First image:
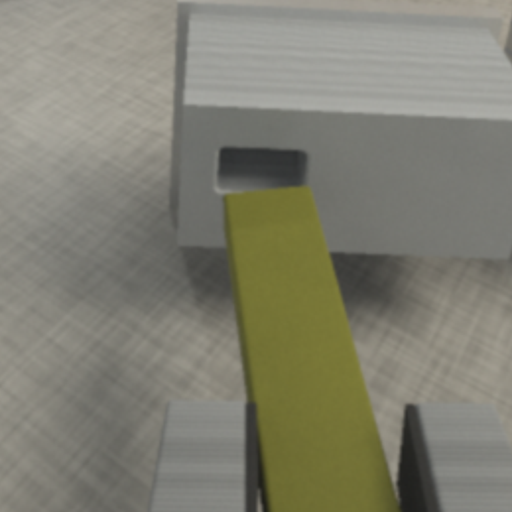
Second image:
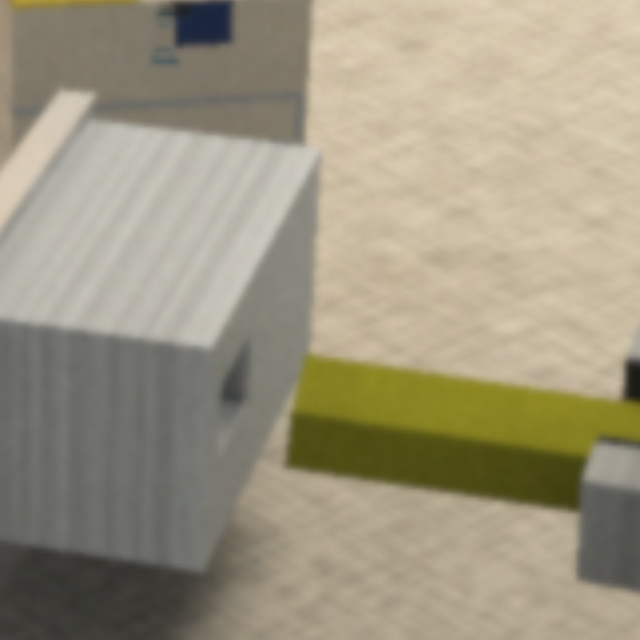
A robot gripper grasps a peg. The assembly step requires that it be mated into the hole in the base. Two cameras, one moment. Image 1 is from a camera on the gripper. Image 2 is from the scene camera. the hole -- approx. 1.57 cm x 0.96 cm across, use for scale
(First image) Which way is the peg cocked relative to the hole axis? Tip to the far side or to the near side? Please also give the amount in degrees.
near side, 4°
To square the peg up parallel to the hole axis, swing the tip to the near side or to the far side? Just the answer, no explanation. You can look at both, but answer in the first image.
far side
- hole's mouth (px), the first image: [261, 172]
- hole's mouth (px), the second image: [234, 395]
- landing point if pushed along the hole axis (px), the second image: [235, 402]
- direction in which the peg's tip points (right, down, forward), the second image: [-0.98, -0.15, 0.13]
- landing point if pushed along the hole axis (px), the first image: [264, 178]
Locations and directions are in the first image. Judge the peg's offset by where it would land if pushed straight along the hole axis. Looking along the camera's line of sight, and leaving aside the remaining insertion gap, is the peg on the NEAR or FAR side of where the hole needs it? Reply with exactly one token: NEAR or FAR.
FAR
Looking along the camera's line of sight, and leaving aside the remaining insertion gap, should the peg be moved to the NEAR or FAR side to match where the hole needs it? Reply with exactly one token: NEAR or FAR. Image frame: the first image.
NEAR
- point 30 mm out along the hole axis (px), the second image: [469, 428]
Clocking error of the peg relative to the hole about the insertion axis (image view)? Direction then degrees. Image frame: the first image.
CCW 5 deg
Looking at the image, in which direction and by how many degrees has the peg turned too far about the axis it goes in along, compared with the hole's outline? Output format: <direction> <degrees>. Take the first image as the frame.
counterclockwise 5
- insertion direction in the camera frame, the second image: [-0.96, -0.15, 0.24]
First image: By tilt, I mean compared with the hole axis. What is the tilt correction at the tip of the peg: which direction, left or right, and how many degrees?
Right, 5°
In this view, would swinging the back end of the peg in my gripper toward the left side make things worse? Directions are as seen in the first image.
No
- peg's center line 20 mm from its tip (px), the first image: [287, 311]
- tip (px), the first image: [266, 208]
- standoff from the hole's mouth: 7.7 mm
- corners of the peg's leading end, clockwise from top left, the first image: [222, 193], [311, 185], [309, 223], [223, 231]
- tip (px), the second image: [295, 410]
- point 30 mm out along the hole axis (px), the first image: [272, 311]
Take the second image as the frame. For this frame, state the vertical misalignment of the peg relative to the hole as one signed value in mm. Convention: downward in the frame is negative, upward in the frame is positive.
-0.8 mm
